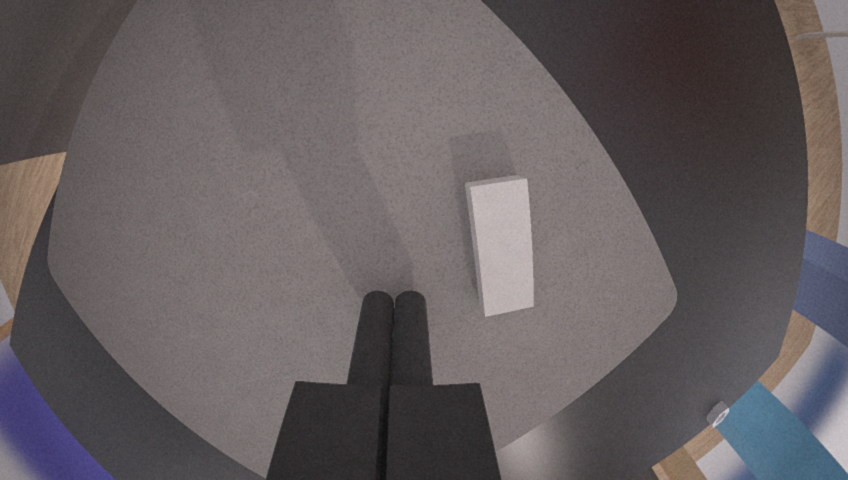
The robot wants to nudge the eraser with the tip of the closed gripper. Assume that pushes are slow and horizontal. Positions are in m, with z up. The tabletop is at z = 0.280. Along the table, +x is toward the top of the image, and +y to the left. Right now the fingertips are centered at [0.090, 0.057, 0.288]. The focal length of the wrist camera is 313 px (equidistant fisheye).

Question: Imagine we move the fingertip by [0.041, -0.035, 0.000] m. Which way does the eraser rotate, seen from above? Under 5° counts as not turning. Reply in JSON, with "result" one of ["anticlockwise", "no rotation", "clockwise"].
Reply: {"result": "clockwise"}

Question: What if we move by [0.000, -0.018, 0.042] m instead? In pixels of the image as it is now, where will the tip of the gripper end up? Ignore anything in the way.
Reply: [450, 378]

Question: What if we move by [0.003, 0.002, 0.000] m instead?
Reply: [388, 303]
